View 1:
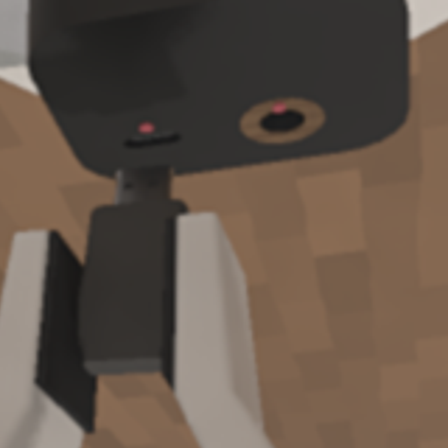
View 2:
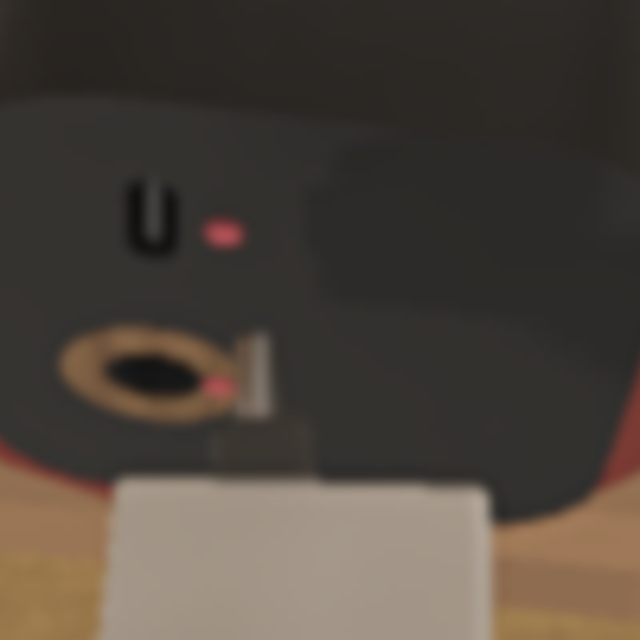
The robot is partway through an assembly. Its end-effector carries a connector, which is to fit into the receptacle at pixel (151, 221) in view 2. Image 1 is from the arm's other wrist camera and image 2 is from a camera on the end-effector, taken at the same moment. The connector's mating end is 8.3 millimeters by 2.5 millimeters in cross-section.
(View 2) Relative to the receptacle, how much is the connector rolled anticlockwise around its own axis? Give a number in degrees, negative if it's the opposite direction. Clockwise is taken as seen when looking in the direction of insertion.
+4
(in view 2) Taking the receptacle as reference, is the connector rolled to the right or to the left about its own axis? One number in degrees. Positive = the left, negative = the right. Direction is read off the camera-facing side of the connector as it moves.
+4
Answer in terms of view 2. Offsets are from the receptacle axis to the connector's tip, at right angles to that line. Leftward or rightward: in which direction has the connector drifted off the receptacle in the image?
Rightward
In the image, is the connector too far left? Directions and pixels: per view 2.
No
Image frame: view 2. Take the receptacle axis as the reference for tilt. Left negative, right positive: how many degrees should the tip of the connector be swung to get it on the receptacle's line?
9°
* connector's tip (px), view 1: [145, 171]
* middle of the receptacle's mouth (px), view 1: [152, 140]
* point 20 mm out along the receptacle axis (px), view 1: [159, 260]
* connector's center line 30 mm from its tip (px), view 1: [126, 365]
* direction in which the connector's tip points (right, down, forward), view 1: [0.10, -0.76, 0.64]
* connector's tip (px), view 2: [258, 371]
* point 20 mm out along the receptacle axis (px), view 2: [103, 522]
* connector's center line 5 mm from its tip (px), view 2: [262, 445]
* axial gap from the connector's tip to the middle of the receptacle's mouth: 9.4 mm
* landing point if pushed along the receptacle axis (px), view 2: [275, 235]
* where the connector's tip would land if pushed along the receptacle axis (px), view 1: [142, 115]
